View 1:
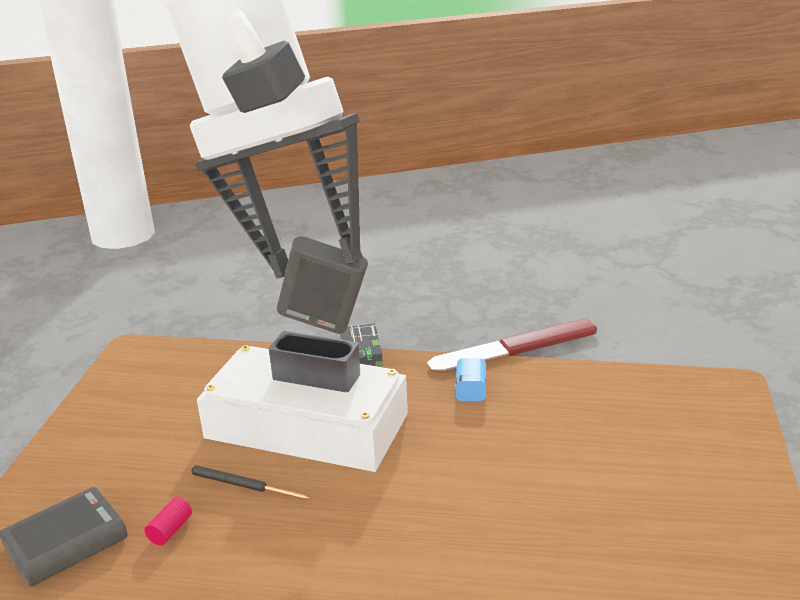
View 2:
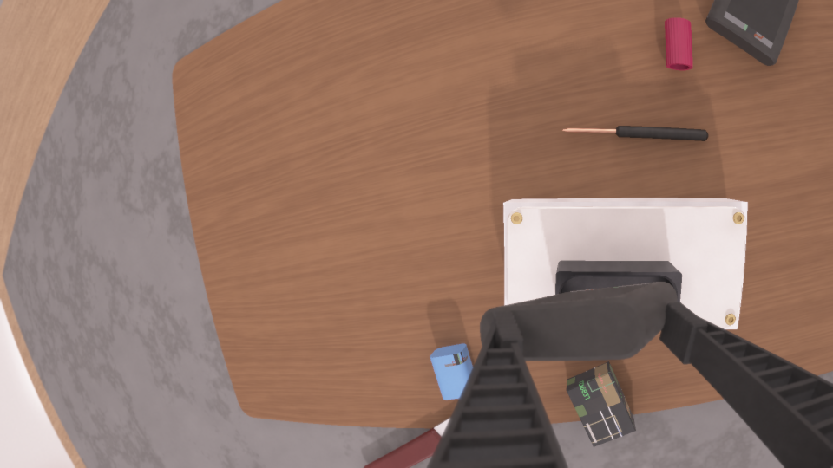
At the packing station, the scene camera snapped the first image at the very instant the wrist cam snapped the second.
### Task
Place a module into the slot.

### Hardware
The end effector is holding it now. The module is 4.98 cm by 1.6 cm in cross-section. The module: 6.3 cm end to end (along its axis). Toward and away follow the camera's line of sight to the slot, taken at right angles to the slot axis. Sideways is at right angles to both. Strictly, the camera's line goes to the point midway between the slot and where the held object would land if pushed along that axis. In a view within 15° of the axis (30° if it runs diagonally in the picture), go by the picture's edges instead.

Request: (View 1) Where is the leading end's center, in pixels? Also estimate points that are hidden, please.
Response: [312, 317]
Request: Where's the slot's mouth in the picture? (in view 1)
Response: [313, 345]
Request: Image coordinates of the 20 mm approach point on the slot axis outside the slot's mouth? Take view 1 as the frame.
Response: [310, 321]
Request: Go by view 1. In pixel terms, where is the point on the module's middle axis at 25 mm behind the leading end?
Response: [319, 292]
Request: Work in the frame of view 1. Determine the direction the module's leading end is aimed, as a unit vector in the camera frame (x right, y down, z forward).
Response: [-0.26, 0.68, 0.69]
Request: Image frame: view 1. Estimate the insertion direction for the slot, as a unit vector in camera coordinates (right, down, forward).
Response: [0.03, 0.87, 0.50]
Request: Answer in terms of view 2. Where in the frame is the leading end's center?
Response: [617, 306]
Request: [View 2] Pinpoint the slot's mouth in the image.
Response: [618, 299]
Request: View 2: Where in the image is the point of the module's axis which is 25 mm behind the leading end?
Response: [597, 314]
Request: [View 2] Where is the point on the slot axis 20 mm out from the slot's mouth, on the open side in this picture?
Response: [623, 312]
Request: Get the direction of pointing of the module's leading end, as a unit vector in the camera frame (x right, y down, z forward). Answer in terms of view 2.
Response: [0.66, 0.04, 0.75]
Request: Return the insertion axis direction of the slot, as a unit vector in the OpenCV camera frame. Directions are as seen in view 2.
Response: [0.34, -0.12, 0.93]
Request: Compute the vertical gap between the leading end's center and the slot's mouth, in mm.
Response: 25.9
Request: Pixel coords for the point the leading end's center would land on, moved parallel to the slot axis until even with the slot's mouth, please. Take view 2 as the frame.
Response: [612, 289]
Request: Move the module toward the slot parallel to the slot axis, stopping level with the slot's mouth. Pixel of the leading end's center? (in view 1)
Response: [315, 349]
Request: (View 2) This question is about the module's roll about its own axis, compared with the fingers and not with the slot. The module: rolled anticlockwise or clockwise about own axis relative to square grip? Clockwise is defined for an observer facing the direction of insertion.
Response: anticlockwise
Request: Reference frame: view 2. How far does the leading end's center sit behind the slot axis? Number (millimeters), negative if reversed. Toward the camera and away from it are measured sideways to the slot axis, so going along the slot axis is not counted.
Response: -5.2
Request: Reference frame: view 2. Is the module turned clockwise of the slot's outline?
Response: No.
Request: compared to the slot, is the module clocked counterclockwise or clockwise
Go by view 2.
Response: counterclockwise
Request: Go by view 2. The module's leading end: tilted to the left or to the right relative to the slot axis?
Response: right
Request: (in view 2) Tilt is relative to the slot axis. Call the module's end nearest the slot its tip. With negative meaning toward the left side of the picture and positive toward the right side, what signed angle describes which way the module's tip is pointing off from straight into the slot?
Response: +17°
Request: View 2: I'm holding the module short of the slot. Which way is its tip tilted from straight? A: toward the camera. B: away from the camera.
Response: B
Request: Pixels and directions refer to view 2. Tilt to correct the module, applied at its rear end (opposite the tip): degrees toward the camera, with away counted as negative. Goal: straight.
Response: -16°
